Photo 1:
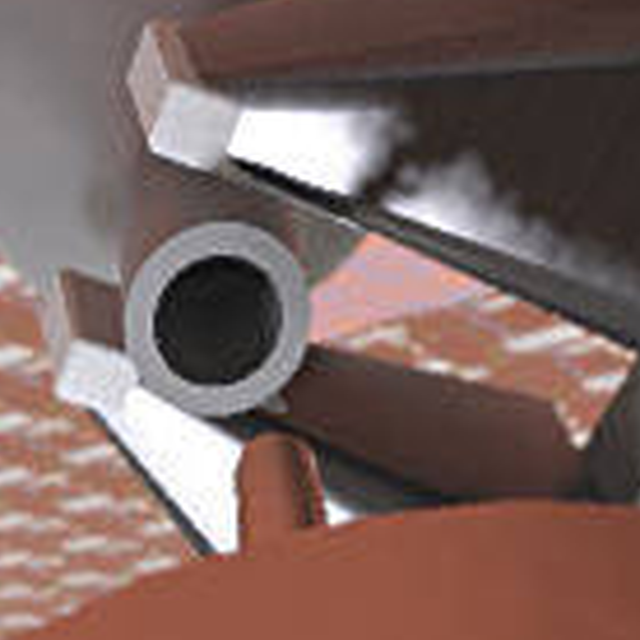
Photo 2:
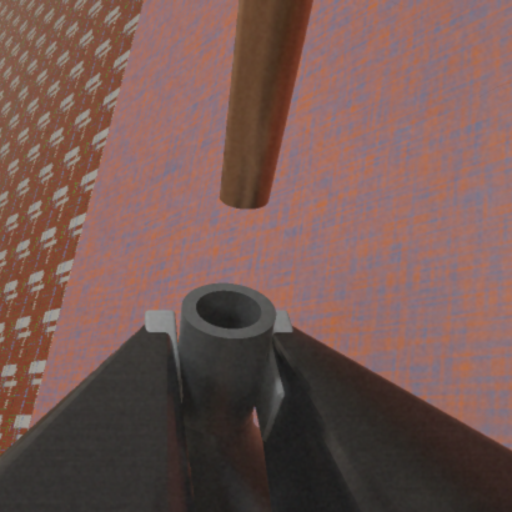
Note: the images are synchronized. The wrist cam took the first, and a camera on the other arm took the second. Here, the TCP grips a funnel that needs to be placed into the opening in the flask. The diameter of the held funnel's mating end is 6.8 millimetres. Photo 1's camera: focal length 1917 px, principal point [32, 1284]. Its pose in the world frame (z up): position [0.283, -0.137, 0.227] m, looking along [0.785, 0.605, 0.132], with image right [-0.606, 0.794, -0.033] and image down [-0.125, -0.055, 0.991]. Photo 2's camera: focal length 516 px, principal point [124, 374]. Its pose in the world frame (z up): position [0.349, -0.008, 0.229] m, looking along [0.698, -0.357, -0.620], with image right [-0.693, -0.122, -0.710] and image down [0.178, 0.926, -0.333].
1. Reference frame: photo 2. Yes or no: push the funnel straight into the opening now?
No. Shift the funnel 3.3 mm farther from the camera. Then push it straight in.
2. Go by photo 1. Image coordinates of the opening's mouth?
[217, 322]
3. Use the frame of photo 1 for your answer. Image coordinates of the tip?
[273, 474]
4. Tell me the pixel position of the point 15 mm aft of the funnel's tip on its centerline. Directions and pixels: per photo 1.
[294, 598]
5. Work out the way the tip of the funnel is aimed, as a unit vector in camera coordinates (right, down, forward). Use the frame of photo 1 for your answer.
[0.00, -0.76, 0.65]
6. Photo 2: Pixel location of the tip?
[243, 198]
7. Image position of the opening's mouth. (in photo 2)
[228, 308]
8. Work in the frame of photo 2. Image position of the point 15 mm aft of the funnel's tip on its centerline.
[269, 39]
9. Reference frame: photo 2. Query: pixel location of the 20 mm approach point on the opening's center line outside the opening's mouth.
[252, 162]
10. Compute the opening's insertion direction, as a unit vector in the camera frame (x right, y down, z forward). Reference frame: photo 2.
[0.00, 0.73, 0.68]
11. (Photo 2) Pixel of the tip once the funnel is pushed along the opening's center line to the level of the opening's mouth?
[224, 323]
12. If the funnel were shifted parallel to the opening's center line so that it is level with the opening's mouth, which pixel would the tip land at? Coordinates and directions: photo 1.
[253, 353]
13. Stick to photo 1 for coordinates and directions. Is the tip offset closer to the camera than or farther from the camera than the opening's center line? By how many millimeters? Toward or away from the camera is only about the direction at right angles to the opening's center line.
farther, 2.7 mm
